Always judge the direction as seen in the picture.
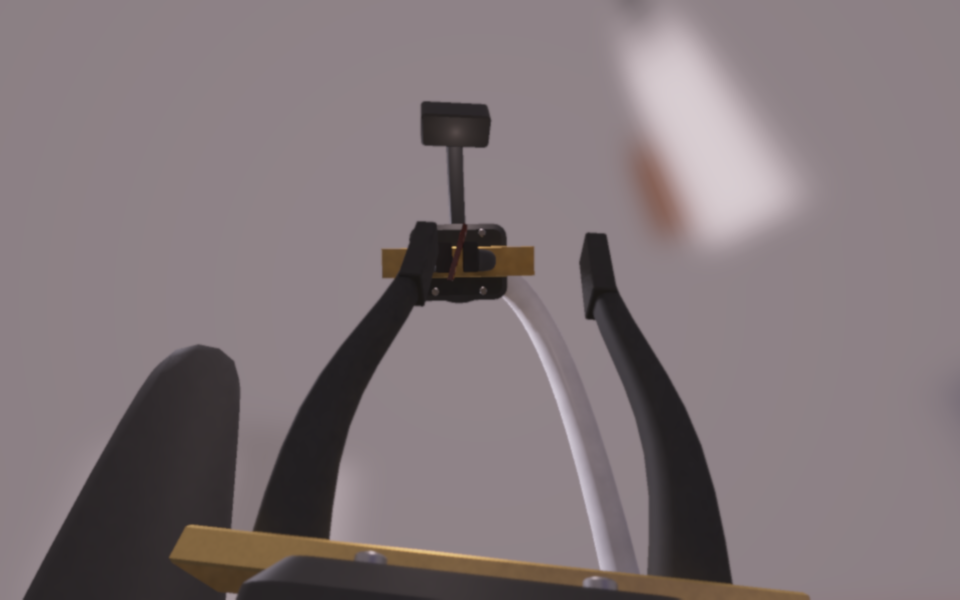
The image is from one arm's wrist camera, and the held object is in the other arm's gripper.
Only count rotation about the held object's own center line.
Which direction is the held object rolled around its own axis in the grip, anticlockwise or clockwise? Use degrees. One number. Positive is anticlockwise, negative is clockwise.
-17

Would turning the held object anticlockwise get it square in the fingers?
Yes
